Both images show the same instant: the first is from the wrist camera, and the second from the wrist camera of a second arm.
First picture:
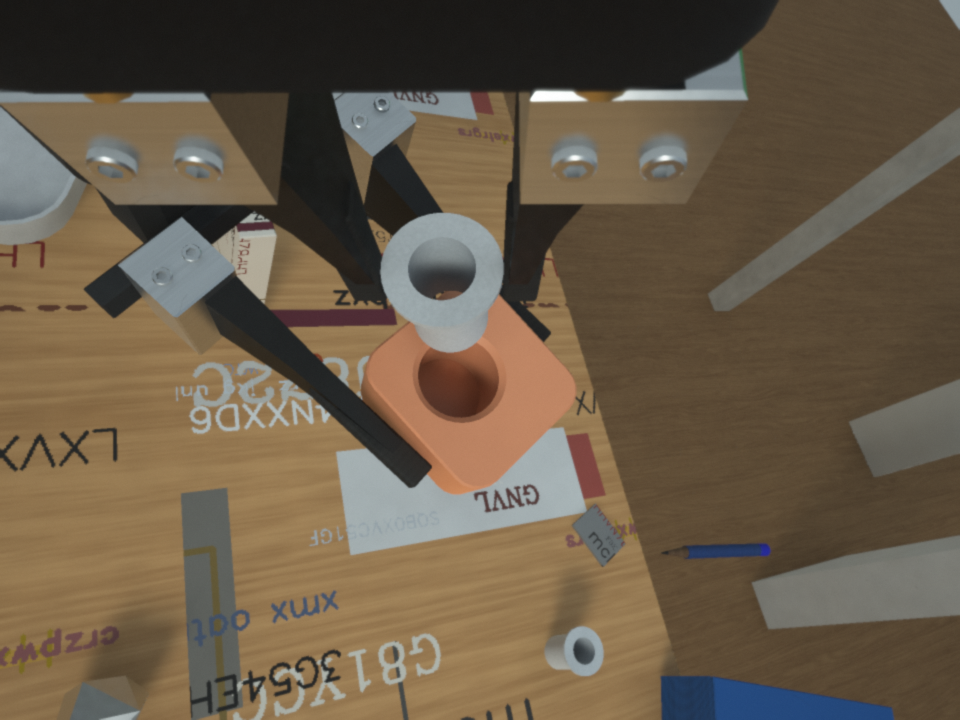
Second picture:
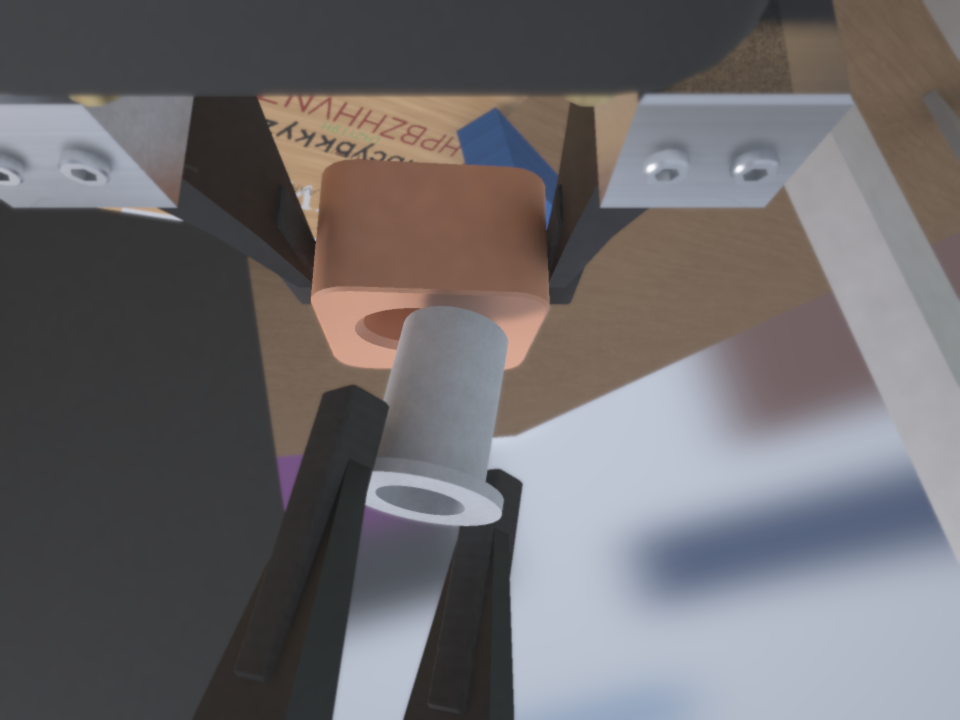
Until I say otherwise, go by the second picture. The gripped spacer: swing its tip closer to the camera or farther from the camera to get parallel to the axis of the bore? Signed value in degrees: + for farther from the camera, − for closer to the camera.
-10.3

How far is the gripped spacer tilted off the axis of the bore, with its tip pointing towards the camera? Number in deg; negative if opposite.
-10.3

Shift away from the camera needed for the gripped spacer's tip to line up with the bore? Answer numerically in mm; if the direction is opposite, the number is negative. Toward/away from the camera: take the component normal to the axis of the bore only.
12

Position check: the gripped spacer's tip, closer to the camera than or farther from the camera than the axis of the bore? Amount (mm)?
closer, 12 mm
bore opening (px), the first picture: (460, 375)
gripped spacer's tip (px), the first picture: (450, 316)
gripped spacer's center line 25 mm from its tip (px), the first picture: (443, 275)
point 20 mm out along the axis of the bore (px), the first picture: (479, 353)
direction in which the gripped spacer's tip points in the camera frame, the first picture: [0.01, 0.26, 0.96]
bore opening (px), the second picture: (417, 332)
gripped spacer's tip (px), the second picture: (455, 336)
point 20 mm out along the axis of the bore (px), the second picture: (414, 436)
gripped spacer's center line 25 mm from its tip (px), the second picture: (425, 476)
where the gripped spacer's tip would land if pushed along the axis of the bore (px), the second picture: (456, 308)
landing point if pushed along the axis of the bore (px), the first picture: (446, 323)
